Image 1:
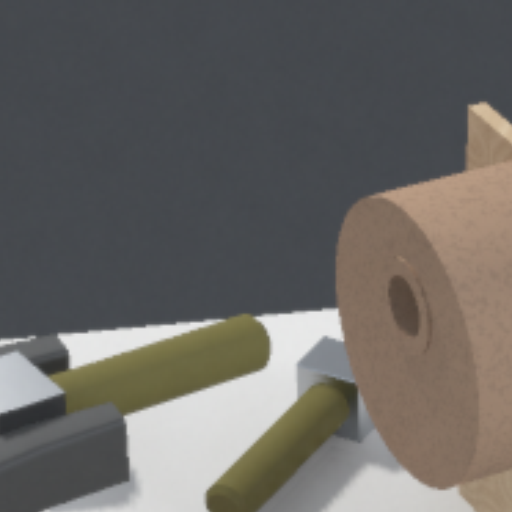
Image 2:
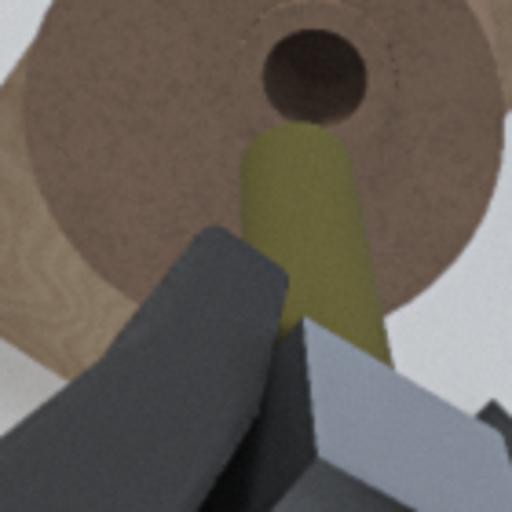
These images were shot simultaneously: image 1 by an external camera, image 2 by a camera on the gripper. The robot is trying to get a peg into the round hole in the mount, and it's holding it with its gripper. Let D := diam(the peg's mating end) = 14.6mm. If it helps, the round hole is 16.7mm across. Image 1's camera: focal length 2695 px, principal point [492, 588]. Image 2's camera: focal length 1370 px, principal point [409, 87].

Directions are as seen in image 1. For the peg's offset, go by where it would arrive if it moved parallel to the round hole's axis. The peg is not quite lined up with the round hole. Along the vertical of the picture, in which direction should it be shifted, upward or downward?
Downward
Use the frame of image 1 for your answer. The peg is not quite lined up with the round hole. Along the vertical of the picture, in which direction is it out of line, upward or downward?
Upward
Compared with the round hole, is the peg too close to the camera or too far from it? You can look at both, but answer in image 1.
Too close
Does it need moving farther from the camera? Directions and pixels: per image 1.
Yes.
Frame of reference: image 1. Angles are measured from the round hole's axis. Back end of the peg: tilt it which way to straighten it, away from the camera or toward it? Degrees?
Away from the camera, 8.6°
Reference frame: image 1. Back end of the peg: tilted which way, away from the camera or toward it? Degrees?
Toward the camera, 8.6°
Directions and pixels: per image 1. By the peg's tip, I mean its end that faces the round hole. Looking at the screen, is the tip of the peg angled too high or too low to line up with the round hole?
Too high
